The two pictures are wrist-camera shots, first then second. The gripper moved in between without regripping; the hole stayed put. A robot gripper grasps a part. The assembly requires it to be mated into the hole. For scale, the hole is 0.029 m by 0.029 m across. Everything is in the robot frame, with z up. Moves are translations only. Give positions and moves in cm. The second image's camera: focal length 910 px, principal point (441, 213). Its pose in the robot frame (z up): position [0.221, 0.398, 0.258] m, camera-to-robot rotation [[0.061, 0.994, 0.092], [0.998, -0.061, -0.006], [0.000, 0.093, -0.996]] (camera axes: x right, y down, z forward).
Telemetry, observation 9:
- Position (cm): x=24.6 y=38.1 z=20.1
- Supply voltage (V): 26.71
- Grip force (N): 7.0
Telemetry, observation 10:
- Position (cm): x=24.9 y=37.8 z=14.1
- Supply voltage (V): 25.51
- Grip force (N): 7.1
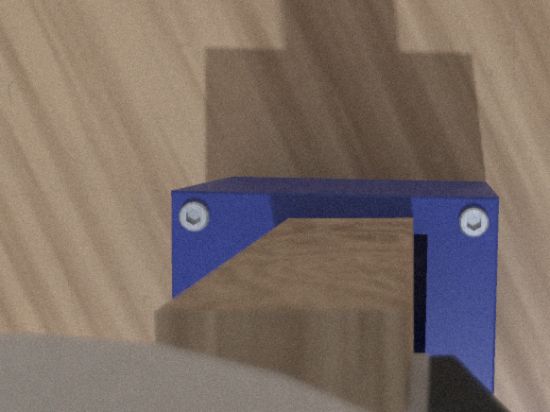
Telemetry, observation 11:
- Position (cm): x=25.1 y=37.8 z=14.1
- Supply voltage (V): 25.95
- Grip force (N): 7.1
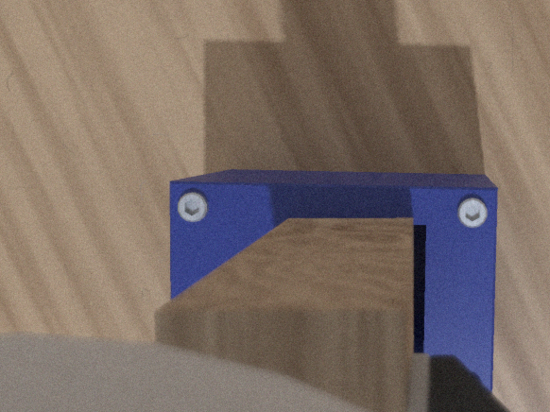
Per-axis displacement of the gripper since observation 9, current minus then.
x=0.5 y=-0.3 z=-6.0

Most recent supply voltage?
25.95 V

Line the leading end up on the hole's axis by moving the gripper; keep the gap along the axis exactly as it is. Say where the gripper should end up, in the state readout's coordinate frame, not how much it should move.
x=25.3 y=37.9 z=14.1
